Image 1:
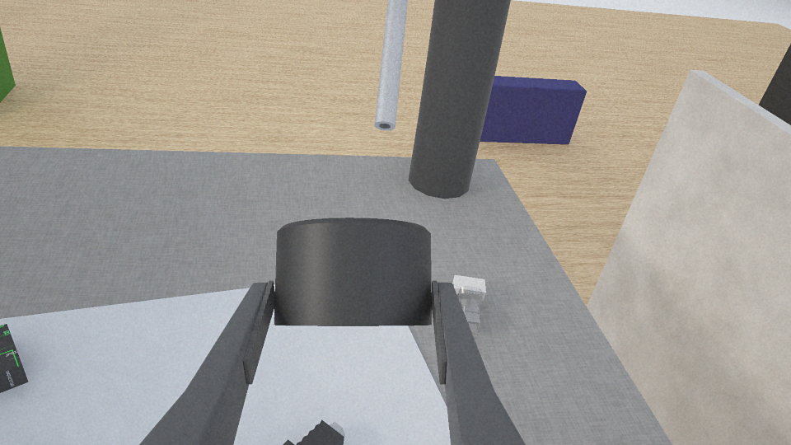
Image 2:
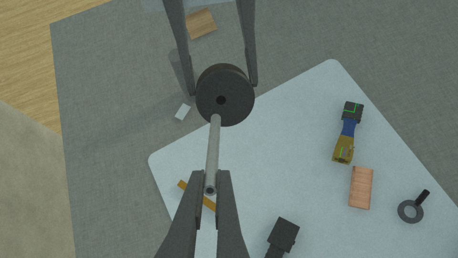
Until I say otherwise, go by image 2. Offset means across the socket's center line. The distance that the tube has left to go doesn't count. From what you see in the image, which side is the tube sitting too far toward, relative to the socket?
The left

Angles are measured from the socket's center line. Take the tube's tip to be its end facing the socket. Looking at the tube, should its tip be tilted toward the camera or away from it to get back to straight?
away

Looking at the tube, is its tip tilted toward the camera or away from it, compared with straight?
toward

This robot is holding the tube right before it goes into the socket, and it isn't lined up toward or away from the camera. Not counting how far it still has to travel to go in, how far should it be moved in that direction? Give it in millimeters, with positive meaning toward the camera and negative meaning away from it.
+2.2 mm

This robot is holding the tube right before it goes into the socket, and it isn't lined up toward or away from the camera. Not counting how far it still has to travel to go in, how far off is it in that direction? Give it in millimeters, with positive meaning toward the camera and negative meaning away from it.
-2.2 mm

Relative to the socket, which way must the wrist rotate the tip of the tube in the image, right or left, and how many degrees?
Left, 5 degrees

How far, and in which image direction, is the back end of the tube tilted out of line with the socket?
5° to the left
